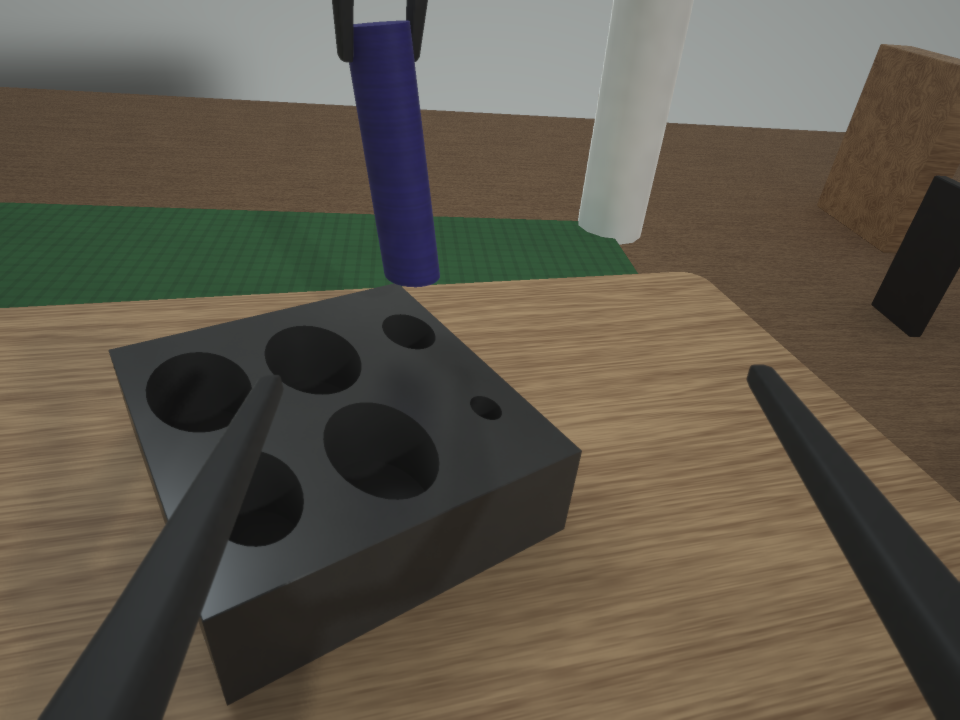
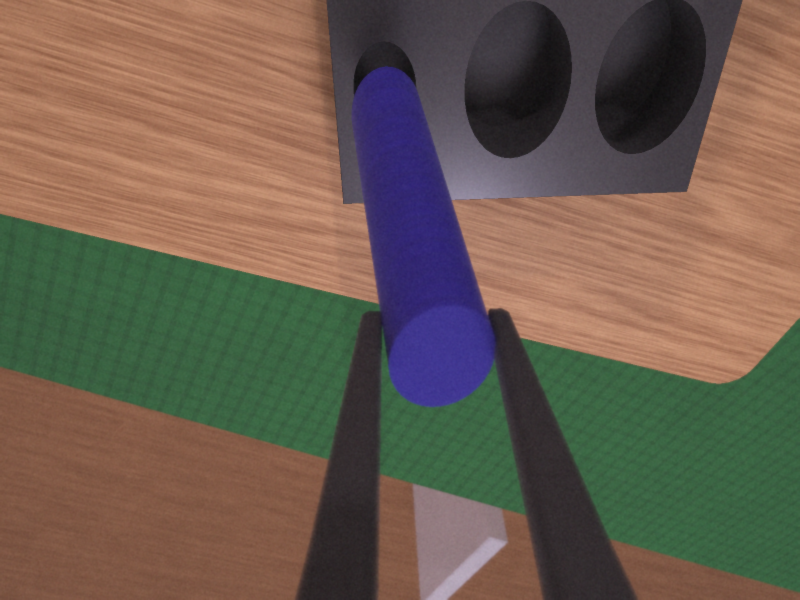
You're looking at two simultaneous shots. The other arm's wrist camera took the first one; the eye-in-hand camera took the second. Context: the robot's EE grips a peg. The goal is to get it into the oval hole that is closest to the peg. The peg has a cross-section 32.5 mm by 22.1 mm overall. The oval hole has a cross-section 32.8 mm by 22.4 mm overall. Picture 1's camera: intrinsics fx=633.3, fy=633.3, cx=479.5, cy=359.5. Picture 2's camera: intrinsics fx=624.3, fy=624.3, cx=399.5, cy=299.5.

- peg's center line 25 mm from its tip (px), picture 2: (396, 160)

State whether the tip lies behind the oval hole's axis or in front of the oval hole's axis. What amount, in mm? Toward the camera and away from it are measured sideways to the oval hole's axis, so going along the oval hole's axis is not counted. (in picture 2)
2.2 mm in front
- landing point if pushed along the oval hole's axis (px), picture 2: (384, 83)

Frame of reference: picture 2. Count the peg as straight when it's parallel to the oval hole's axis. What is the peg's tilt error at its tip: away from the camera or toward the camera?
The tip is off by 8° toward the camera.

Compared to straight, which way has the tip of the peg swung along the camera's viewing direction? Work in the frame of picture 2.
Toward the camera
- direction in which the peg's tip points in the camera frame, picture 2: [-0.13, -0.71, 0.69]

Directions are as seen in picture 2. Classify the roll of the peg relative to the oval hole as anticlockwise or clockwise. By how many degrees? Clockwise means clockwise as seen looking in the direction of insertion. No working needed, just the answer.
0°

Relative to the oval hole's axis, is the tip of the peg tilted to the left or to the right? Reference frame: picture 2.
left
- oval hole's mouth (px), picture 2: (384, 89)
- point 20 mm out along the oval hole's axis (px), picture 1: (409, 294)
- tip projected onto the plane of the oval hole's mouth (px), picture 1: (410, 333)
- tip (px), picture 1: (411, 274)
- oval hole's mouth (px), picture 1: (408, 331)
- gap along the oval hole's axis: 31.3 mm
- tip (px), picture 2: (386, 116)
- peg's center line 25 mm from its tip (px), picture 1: (404, 219)
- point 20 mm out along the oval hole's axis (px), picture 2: (386, 110)

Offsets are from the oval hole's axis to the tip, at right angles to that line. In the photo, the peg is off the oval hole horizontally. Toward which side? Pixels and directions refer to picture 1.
The right side

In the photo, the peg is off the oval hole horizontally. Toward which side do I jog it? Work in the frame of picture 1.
The left side
